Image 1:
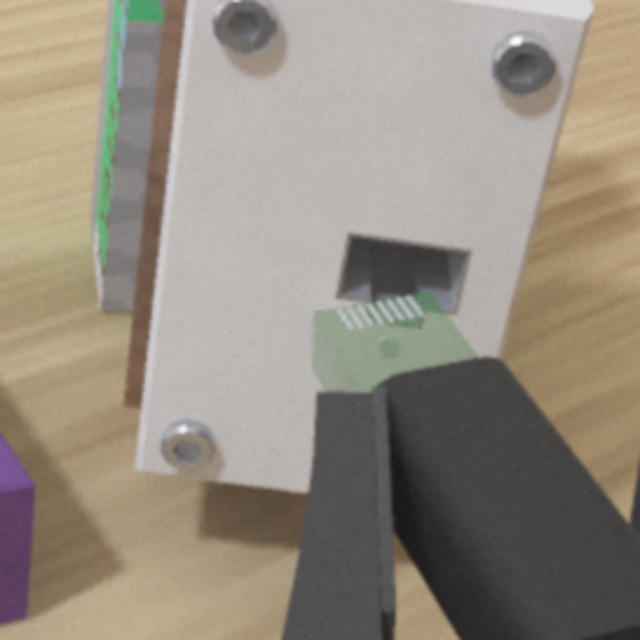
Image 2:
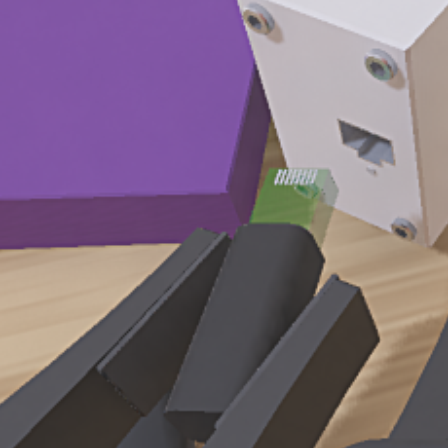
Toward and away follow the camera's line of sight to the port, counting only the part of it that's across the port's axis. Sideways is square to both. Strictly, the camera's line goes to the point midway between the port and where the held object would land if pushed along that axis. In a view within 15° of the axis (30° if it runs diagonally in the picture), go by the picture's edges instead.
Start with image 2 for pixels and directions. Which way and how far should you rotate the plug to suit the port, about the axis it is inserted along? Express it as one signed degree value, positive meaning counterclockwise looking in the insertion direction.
-8°
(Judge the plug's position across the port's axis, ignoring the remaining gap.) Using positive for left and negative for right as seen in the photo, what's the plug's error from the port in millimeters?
+4.3 mm
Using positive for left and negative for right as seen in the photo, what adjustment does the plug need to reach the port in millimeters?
-4.3 mm
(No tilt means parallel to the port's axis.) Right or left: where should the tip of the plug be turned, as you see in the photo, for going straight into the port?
right
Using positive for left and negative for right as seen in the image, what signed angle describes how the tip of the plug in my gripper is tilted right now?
18°
